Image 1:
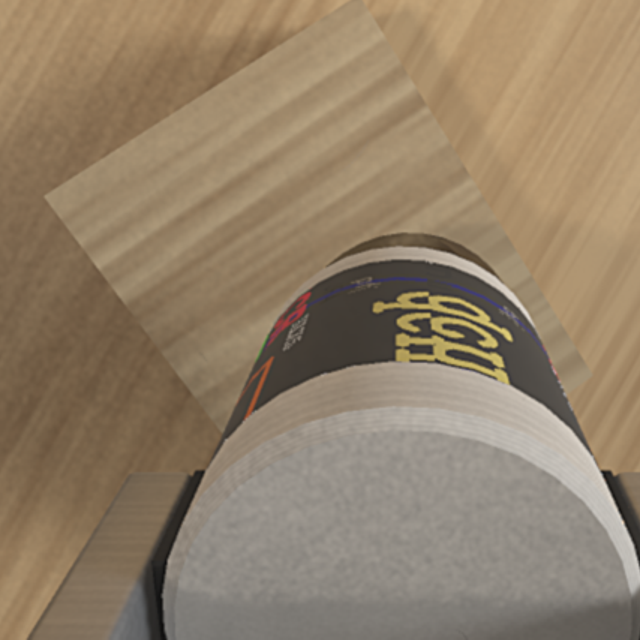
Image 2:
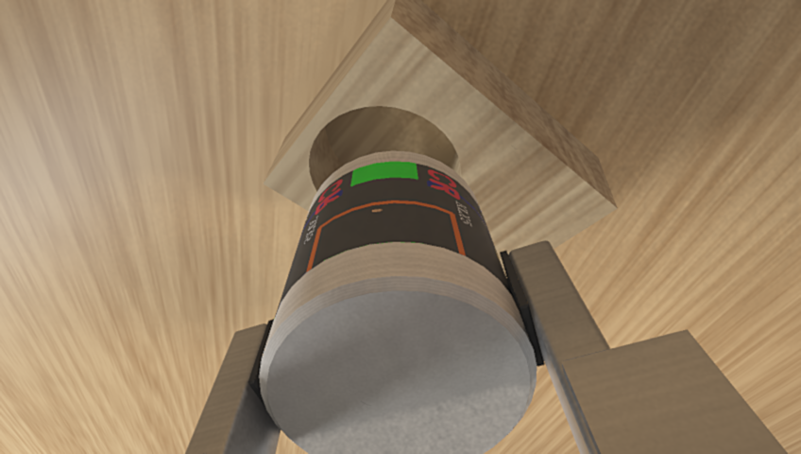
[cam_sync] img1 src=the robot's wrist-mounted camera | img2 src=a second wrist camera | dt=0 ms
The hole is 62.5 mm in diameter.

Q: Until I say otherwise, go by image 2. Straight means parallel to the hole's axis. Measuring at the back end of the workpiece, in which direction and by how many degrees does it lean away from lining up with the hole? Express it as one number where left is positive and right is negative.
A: -4°

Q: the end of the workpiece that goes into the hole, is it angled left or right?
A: left

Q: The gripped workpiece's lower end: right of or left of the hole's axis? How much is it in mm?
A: 7.4 mm right

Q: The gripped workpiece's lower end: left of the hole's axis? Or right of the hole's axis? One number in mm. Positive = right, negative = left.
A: 7.4

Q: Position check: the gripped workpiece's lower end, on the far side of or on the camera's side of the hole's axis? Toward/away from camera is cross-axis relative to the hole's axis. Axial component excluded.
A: camera's side

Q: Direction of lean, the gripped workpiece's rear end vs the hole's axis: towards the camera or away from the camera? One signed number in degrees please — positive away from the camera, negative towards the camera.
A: -15

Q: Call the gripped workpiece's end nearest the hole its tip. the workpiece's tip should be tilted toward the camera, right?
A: yes

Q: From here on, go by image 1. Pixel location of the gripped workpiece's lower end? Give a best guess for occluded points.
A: (403, 380)

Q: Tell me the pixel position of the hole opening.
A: (408, 350)

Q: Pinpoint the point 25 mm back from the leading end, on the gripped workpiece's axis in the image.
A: (403, 438)

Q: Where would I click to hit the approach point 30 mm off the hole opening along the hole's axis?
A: (433, 378)

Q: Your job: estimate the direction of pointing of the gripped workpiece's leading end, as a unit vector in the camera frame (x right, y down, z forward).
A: [0.00, -0.31, 0.95]

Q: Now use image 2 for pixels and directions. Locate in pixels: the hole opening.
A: (384, 175)

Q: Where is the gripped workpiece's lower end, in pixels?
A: (395, 231)

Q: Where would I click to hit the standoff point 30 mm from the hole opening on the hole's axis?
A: (375, 224)

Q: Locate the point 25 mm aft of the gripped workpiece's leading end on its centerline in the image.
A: (396, 271)

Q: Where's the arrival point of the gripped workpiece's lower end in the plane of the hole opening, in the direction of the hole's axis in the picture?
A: (403, 173)

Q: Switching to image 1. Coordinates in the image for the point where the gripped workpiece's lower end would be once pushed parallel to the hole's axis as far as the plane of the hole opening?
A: (379, 347)
